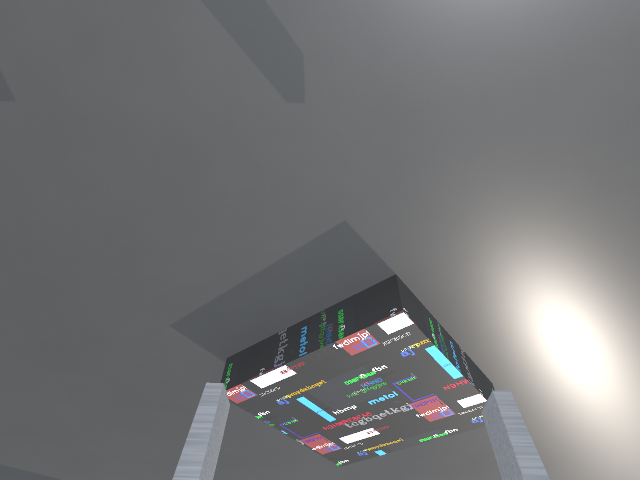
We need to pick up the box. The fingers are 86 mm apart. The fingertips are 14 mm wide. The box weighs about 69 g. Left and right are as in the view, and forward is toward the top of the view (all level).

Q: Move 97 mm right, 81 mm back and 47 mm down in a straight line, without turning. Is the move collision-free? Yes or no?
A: No
